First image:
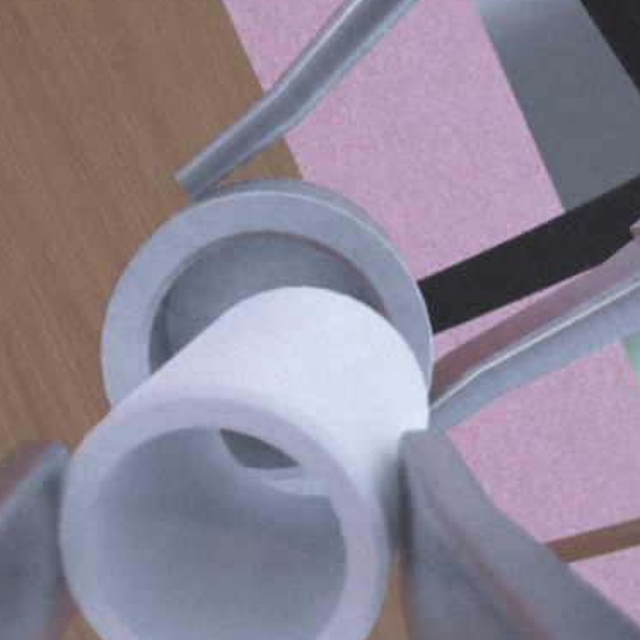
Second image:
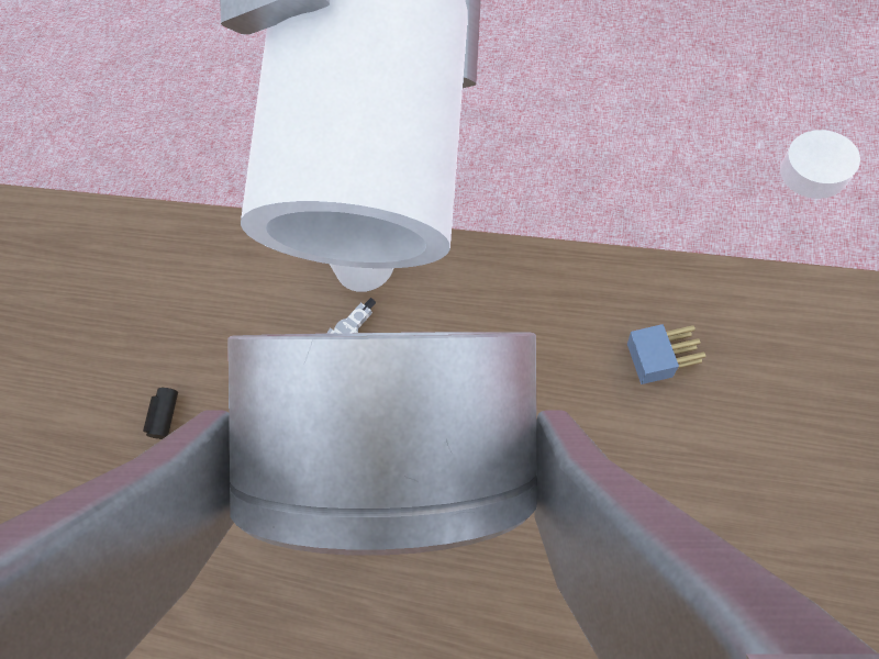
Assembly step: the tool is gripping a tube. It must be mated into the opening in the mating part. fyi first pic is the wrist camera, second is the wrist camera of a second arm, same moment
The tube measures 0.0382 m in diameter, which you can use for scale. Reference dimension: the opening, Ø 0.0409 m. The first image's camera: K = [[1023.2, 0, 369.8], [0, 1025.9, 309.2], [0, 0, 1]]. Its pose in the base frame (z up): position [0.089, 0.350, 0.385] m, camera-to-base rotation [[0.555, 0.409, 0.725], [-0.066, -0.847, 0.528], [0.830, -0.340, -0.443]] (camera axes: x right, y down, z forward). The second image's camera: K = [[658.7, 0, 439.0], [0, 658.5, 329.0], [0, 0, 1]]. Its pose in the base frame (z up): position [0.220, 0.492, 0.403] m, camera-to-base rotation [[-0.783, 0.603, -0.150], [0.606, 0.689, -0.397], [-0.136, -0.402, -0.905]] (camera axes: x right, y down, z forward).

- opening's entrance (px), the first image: [267, 359]
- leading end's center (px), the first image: [305, 407]
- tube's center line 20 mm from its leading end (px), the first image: [275, 456]
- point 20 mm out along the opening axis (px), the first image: [261, 392]
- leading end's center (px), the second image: [347, 239]
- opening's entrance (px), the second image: [384, 334]
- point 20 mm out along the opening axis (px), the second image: [383, 228]
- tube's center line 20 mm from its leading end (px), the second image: [357, 139]
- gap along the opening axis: 17.5 mm
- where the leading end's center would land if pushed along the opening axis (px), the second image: [348, 334]
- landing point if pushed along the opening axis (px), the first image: [306, 377]

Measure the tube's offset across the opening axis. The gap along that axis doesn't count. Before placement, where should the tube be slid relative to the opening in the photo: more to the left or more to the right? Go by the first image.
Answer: It should be slid more to the left.

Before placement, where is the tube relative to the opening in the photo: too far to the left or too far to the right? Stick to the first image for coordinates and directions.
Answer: It's too far to the right.

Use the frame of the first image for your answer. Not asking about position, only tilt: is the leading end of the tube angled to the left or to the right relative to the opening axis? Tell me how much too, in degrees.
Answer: 11 degrees right

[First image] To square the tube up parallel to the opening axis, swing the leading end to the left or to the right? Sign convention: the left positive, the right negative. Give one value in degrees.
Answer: +11

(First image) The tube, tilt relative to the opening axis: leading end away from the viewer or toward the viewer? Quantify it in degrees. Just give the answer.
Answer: 3 degrees toward

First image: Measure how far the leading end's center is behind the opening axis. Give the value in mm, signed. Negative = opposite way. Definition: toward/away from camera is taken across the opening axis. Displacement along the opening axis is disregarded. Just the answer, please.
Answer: +2.5

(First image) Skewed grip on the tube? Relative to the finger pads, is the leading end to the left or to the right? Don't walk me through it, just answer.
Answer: right

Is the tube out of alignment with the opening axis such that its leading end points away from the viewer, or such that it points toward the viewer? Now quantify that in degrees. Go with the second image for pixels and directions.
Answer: 10 degrees toward

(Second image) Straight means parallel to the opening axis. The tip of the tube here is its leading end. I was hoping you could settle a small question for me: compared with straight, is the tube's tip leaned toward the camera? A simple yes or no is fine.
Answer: Yes
